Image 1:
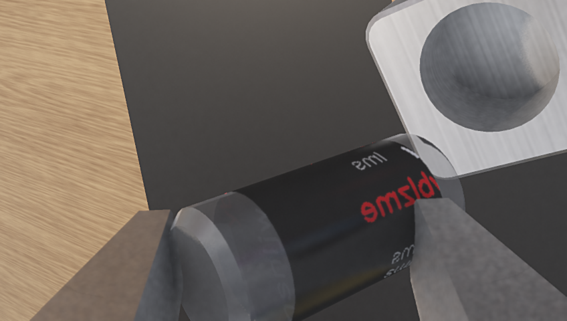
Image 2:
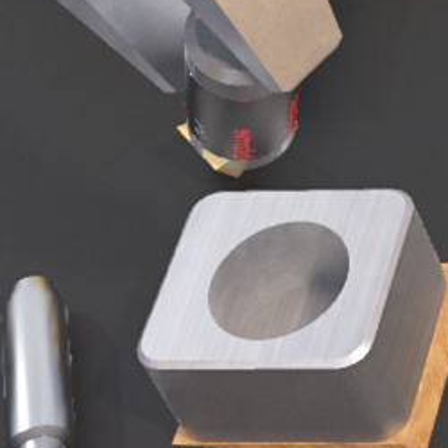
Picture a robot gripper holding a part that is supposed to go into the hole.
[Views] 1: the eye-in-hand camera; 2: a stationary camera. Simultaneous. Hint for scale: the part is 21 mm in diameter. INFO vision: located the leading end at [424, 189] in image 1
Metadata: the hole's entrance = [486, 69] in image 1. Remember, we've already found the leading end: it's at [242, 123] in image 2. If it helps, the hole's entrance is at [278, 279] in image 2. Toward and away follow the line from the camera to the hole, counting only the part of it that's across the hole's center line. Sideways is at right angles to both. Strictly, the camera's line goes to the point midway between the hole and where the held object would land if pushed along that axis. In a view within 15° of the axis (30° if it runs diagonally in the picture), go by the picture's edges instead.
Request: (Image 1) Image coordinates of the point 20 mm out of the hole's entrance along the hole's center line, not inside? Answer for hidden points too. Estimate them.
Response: [467, 102]
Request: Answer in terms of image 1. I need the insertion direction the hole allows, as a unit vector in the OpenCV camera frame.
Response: [0.44, -0.43, 0.79]
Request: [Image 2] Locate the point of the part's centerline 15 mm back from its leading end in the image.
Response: [242, 93]
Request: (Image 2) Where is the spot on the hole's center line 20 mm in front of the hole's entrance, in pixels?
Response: [247, 220]
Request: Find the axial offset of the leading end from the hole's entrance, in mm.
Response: 43.2
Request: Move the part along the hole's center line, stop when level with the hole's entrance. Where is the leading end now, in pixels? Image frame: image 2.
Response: [310, 256]
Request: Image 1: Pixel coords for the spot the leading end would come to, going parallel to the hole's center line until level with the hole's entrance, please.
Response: [474, 100]
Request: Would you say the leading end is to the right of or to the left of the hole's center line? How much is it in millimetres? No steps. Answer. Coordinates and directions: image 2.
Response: 7.6 mm right
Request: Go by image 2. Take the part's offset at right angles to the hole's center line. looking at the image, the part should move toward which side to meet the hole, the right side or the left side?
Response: the left side
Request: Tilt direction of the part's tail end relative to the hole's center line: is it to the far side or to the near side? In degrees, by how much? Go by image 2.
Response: 26° to the near side
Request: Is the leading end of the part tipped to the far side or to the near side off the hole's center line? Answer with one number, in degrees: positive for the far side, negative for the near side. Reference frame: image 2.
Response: 26
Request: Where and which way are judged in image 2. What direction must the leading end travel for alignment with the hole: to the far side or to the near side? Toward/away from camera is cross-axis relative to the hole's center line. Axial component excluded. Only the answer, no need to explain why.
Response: near side
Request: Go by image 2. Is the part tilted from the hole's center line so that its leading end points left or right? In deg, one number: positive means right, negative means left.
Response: -10
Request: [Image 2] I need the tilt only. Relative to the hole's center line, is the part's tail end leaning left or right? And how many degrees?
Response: 10° right
